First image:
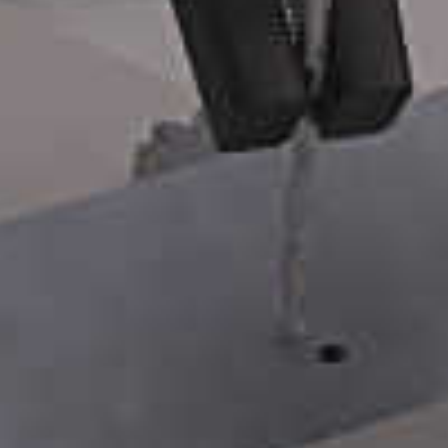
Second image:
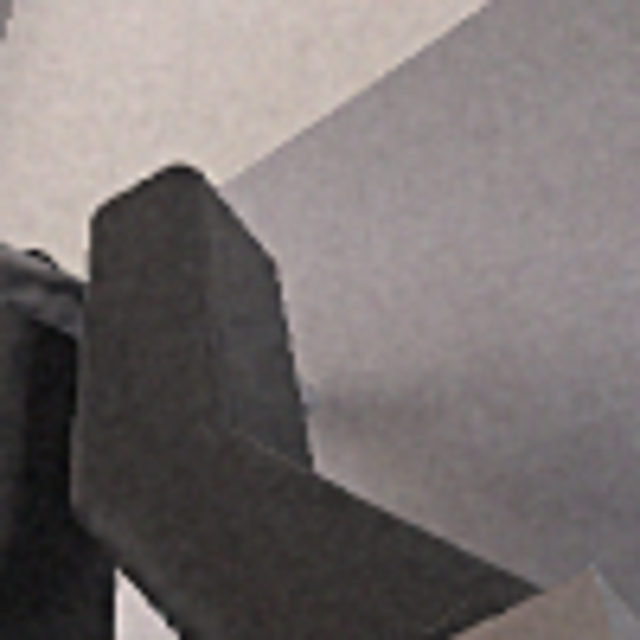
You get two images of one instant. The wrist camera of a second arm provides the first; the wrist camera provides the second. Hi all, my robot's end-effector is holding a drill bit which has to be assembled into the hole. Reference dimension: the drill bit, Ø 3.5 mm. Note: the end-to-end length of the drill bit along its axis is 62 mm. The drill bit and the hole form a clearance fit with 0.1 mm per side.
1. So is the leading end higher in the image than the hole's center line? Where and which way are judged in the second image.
no

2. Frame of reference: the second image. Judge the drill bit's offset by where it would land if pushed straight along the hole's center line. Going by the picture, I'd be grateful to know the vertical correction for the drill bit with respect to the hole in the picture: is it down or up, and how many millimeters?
Up, 4.3 mm

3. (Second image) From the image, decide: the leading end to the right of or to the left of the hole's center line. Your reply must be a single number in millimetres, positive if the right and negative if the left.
+5.2

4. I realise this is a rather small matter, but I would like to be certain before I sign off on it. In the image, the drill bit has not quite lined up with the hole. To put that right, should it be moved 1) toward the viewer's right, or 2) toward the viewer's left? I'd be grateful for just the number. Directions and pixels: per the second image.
2

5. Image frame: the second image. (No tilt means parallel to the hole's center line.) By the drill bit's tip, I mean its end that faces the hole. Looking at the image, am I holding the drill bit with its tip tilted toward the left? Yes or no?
No

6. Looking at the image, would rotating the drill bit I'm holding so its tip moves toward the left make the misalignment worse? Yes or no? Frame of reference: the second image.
No

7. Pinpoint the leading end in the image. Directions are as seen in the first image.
(288, 331)

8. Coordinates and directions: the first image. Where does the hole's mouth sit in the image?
(332, 353)

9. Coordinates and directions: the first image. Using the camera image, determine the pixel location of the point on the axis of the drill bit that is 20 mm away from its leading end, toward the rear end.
(300, 177)

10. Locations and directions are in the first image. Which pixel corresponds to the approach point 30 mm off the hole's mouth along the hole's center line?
(327, 118)

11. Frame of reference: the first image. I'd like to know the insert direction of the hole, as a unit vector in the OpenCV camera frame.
[0.08, 0.71, 0.70]

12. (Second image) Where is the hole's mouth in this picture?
(240, 359)

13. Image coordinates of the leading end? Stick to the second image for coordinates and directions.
(303, 404)

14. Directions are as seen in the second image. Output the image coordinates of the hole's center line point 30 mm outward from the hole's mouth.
(82, 257)

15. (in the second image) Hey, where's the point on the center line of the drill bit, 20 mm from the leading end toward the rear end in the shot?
(184, 354)

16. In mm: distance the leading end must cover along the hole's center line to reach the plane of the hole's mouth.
0.3 mm

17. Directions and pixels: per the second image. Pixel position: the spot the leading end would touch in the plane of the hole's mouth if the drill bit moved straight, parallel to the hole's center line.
(304, 405)

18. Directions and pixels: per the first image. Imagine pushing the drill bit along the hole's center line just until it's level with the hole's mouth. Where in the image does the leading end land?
(288, 333)
